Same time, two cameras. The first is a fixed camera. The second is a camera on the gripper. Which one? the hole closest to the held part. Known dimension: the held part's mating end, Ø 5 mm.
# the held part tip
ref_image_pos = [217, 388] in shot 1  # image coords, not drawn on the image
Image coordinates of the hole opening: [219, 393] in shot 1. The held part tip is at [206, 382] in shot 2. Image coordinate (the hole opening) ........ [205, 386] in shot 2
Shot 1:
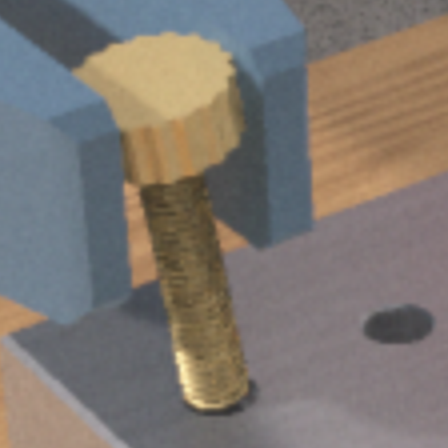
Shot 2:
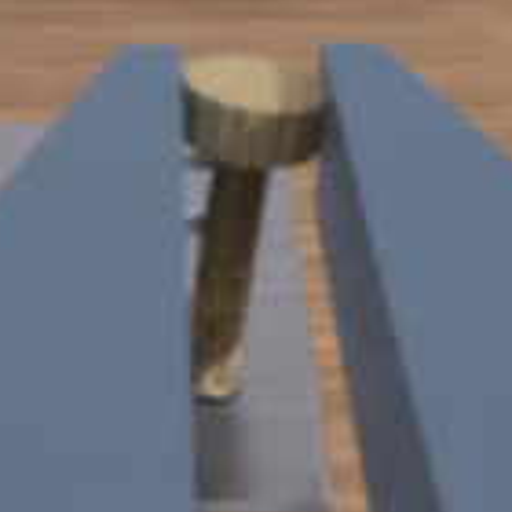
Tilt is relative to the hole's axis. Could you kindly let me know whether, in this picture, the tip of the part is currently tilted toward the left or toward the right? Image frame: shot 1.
The tip is tilted toward the right.
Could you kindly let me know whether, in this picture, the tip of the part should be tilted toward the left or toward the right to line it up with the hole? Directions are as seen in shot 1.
The tip should be tilted toward the left.
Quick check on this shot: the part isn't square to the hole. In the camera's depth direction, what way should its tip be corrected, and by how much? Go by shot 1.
Toward the camera, 4.0°
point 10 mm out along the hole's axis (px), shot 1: [211, 279]
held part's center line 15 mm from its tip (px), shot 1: [181, 225]
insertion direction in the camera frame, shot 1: [0.06, 0.85, 0.52]
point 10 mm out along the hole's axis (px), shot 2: [205, 281]
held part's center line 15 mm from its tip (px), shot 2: [232, 223]
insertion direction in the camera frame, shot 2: [0.00, 0.92, 0.40]
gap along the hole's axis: 0.5 mm
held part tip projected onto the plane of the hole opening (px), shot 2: [206, 386]
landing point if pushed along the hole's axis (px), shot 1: [218, 393]
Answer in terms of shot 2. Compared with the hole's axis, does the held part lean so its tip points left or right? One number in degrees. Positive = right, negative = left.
-8.1
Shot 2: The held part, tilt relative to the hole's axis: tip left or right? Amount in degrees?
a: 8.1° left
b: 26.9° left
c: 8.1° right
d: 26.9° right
a
